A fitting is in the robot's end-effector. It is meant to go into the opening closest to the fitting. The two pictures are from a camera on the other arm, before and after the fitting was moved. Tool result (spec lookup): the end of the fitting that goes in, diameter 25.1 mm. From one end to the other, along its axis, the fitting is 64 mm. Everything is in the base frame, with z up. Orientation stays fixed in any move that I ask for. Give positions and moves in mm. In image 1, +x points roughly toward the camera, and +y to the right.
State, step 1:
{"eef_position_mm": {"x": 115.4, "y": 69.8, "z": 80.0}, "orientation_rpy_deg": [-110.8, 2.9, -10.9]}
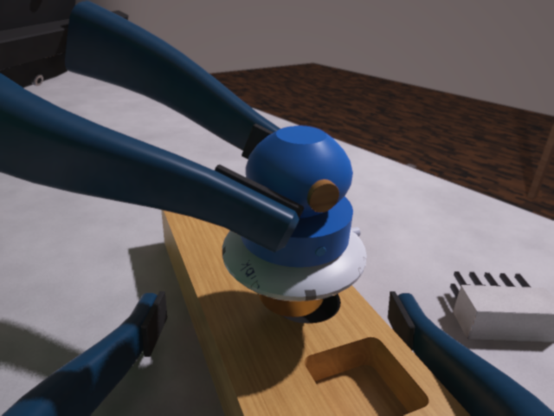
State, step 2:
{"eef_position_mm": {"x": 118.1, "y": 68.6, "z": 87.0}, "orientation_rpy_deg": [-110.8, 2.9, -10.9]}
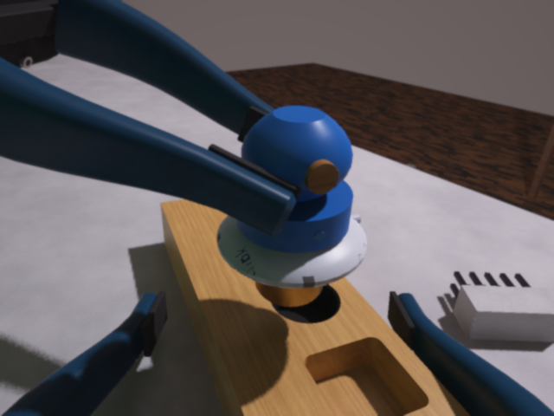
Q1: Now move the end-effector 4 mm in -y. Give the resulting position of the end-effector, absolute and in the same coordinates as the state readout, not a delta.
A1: {"x": 118.1, "y": 64.6, "z": 87.0}

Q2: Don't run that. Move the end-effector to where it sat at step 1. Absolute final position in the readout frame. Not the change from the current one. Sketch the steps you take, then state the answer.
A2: Now at {"x": 118.1, "y": 68.6, "z": 87.0}
Move by {"x": -2.7, "y": 1.2, "z": -7.0}
x: 118.1 - 2.7 = 115.4
y: 68.6 + 1.2 = 69.8
z: 87.0 - 7.0 = 80.0
Final answer: {"x": 115.4, "y": 69.8, "z": 80.0}
